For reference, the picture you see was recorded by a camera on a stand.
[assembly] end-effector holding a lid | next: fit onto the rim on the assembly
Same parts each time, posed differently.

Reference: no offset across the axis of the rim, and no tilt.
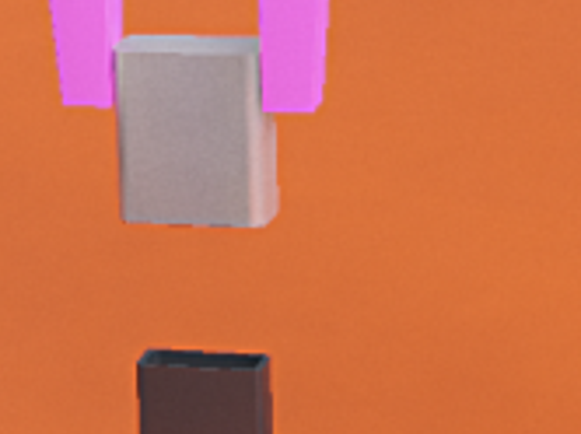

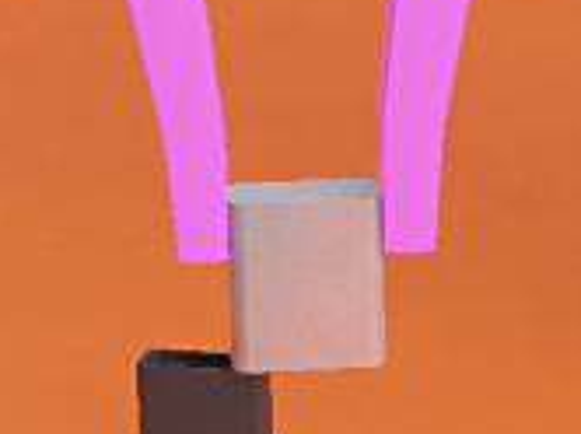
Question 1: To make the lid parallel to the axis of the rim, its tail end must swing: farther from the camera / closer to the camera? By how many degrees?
0 deg
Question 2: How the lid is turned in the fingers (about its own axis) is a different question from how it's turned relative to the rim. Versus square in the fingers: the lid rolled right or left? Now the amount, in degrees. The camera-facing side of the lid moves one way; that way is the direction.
Right, 1 deg
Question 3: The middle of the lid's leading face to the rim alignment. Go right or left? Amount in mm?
Left, 19.7 mm
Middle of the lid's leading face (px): (306, 358)
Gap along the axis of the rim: 0.1 mm

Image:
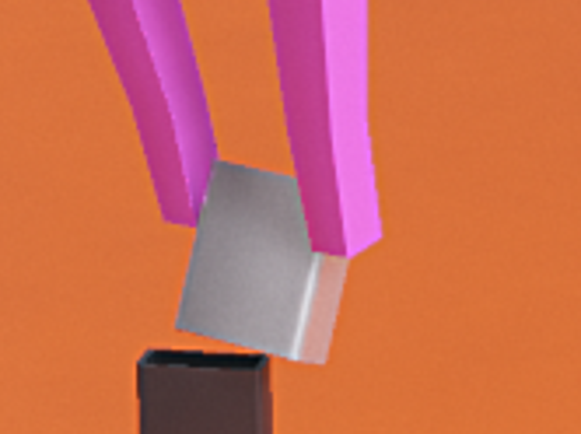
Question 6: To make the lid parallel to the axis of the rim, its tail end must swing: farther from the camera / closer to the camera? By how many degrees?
Closer, 16 deg
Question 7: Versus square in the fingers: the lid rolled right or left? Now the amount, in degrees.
Right, 11 deg
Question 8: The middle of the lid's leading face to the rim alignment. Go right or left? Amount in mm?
Left, 8.6 mm
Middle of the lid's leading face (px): (248, 346)
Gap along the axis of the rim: 4.3 mm

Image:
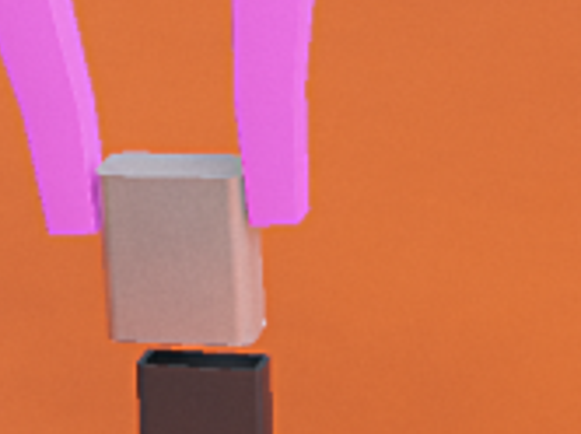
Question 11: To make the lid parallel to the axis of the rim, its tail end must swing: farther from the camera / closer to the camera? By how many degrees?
Farther, 2 deg
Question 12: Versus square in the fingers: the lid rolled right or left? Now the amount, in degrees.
0 deg
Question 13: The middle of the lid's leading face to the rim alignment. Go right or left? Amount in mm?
Right, 3.1 mm
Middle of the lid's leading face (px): (186, 331)
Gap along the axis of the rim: 6.6 mm

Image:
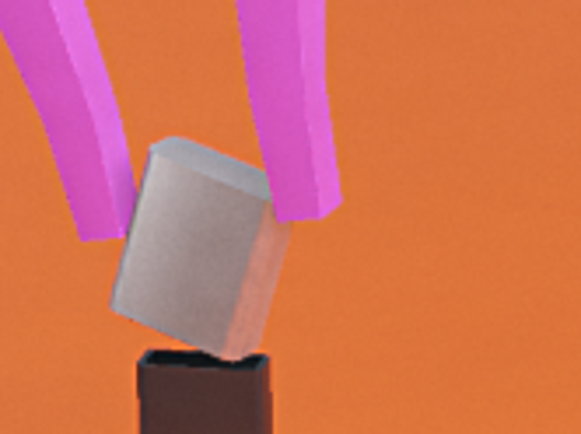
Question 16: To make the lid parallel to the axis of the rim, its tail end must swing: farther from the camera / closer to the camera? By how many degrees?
Farther, 5 deg
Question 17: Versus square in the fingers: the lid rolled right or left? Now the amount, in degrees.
Right, 1 deg
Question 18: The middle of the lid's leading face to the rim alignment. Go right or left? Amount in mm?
Right, 3.8 mm
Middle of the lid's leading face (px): (182, 326)
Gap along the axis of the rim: 5.9 mm

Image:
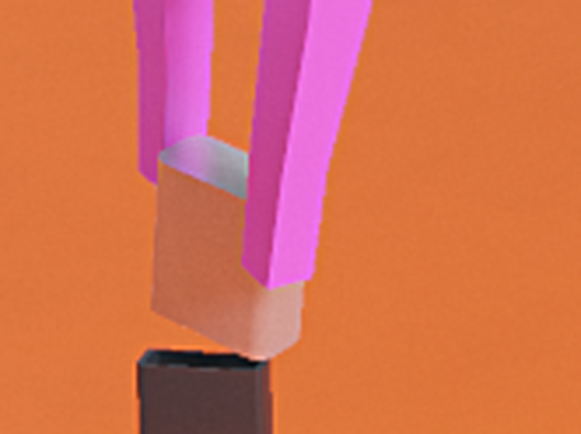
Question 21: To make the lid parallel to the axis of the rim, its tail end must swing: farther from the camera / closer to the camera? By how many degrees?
Farther, 14 deg
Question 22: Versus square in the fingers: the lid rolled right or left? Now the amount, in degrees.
Right, 21 deg
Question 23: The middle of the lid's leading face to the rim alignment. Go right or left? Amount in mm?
Left, 4.2 mm
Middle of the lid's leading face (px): (224, 322)
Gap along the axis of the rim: 6.9 mm

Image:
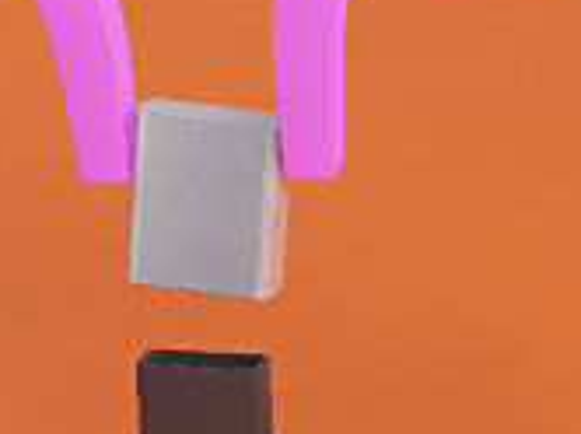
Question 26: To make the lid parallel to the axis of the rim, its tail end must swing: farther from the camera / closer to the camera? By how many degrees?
Closer, 4 deg
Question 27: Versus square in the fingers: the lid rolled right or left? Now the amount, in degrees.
Right, 1 deg
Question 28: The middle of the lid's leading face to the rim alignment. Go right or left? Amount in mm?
Left, 0.4 mm
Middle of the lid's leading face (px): (203, 283)
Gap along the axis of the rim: 14.5 mm

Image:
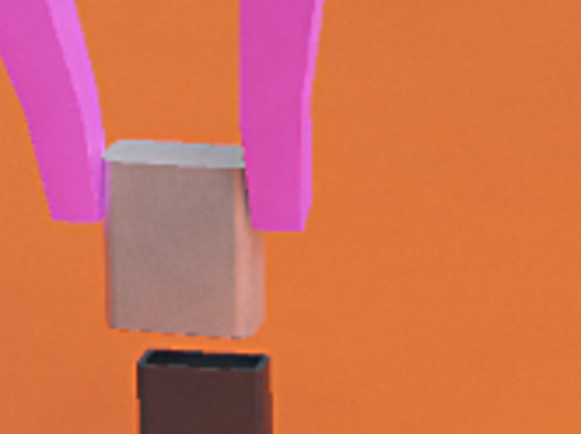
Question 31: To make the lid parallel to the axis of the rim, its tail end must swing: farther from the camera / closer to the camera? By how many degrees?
Farther, 2 deg
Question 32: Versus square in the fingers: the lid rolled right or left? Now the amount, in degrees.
0 deg
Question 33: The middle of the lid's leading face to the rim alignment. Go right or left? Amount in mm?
Right, 3.2 mm
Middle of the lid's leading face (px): (185, 322)
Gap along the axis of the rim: 9.4 mm
